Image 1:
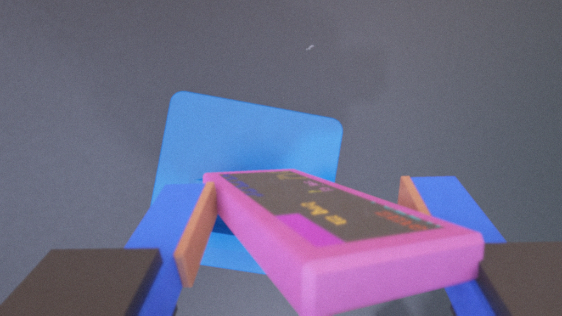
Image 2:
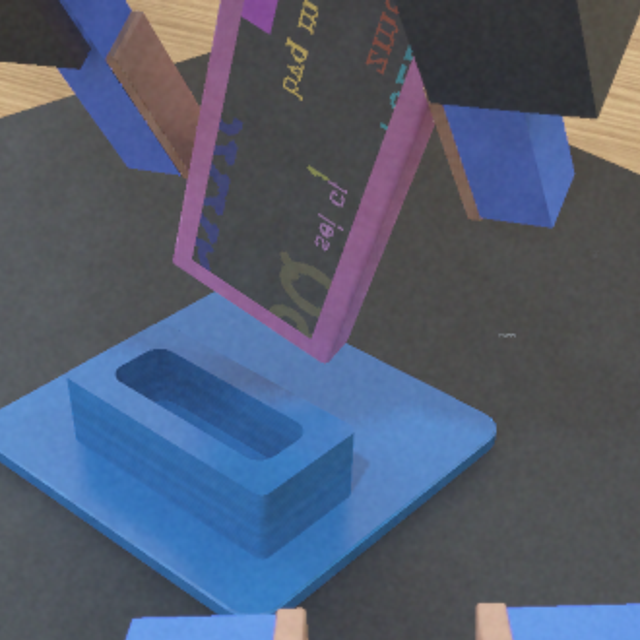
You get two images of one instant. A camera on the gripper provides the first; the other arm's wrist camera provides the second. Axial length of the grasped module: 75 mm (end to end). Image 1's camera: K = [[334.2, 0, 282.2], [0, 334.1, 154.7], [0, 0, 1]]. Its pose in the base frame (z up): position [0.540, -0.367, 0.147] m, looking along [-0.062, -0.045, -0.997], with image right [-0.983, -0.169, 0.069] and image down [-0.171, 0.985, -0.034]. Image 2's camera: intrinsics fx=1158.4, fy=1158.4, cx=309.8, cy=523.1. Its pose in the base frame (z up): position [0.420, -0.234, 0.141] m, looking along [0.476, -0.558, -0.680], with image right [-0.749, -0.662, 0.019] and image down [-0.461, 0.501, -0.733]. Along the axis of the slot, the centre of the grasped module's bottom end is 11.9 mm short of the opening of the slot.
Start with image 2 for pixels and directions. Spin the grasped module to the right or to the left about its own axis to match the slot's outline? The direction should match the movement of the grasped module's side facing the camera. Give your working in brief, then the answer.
Across its tip, its midline runs from (188, 257) to (330, 352)
Matched to the slot, that would run from (199, 249) to (320, 361)
So it's rolled about 11° to the right
=> left

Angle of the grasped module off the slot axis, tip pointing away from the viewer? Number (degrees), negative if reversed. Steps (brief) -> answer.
If it were straight, the grasped module would be seen about 58° from end-on
It's seen about 41° from end-on
Its back end leans 58 - 41 = 17° toward the viewer, so its tip points away from the viewer
=> +17

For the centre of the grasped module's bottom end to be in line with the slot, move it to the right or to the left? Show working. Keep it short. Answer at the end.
Tip at (258, 304), slot at (206, 401)
Gap along the axis ≈ 11.9 mm
Pushed straight in, it lands at (259, 360)
Its miss has a component of 54.1 px to the right
Scale that way ≈ 5.58 px/mm
Offset = 54.1 / 5.58 = 9.7 mm
=> left

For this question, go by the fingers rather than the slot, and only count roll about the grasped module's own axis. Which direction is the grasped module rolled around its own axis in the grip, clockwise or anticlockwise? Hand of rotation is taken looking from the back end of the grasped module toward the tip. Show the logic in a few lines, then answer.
Across its tip, its midline runs from (188, 257) to (330, 352)
Square in the fingers, that would run from (185, 260) to (333, 348)
So it's rolled about 4° clockwise
=> clockwise

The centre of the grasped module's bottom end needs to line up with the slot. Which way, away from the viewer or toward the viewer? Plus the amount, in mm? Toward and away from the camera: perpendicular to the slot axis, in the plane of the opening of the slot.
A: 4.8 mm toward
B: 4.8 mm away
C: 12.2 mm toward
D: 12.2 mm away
C

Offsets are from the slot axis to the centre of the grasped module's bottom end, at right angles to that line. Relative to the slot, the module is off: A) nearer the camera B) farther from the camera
B

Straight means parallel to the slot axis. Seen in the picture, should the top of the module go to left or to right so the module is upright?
left

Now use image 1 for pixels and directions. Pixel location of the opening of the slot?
(249, 220)

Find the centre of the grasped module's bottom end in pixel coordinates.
(250, 181)

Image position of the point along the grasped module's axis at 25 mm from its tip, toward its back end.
(277, 197)

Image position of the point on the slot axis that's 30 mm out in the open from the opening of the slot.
(246, 237)

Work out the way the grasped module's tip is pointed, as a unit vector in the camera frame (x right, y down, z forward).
[-0.39, -0.11, 0.91]

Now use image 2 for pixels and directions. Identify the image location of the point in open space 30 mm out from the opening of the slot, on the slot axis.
(198, 248)

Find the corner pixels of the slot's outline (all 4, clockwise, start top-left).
(106, 373), (159, 344), (312, 430), (260, 466)

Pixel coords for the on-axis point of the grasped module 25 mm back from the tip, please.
(288, 202)

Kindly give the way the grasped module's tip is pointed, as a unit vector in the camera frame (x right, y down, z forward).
[-0.22, 0.49, 0.85]

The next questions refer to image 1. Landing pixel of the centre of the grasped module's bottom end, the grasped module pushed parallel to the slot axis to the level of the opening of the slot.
(251, 180)

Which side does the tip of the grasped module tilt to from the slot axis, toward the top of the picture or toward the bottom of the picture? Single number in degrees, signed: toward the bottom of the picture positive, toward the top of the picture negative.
-8

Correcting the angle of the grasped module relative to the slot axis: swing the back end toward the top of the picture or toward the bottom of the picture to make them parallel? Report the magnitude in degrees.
8° up

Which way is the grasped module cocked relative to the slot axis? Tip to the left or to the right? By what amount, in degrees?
19° left
